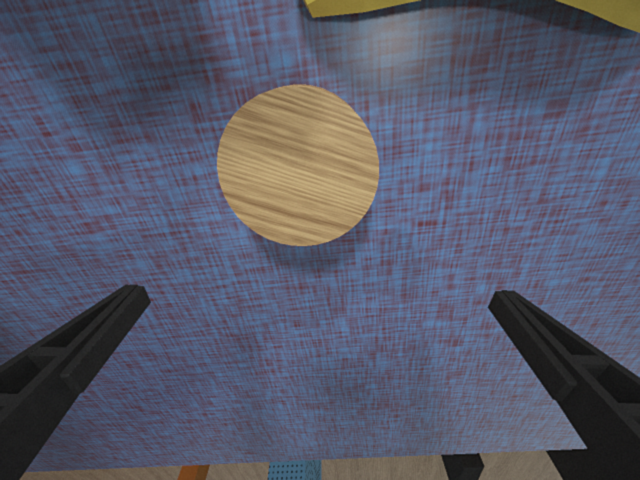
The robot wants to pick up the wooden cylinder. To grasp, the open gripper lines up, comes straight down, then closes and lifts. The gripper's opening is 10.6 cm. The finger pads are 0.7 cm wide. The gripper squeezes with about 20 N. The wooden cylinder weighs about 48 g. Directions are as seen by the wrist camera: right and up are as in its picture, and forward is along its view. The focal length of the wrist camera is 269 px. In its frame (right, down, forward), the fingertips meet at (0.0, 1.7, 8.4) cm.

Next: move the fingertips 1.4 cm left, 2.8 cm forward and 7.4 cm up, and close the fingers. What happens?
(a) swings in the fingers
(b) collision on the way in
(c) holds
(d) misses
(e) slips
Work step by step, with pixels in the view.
Open fingertips: (157, 102) and (414, 105)
Their height above the table: 0.7 cm
Way in: clear.
The fingers overlap it by 1.7 cm from their tips.
They meet a corner or a slope.
That's too steep for friction to hold.
Answer: e

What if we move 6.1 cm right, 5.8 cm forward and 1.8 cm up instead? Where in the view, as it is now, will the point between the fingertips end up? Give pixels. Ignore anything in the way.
(436, 238)

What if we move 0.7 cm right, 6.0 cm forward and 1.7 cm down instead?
(331, 304)

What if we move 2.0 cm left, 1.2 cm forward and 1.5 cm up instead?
(262, 245)

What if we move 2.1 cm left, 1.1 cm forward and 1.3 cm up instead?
(258, 253)

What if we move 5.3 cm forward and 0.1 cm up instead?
(319, 273)

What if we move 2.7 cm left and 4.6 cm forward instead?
(264, 276)

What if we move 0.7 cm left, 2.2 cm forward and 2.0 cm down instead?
(301, 335)

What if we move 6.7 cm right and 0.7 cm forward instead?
(518, 291)
